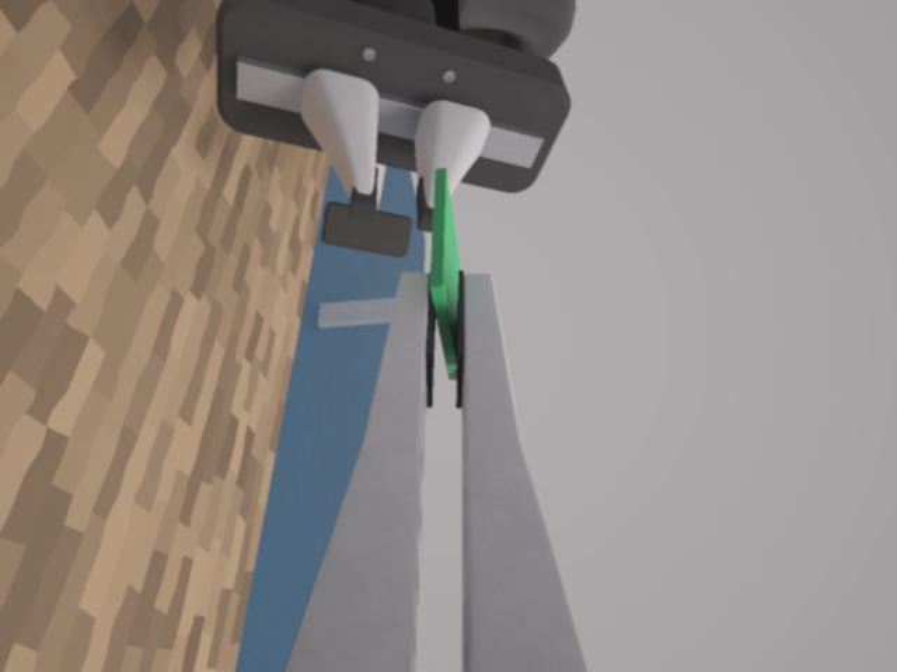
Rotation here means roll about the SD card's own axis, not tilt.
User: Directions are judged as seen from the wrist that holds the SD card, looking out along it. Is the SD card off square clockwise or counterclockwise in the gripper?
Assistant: Counterclockwise
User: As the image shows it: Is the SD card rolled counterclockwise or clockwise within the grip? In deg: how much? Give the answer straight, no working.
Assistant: Counterclockwise, 8°
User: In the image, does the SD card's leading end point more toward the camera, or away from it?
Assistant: Away
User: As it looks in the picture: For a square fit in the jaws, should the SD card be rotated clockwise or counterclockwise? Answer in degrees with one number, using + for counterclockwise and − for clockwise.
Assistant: -8
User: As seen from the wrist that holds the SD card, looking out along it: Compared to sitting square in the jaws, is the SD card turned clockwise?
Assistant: No
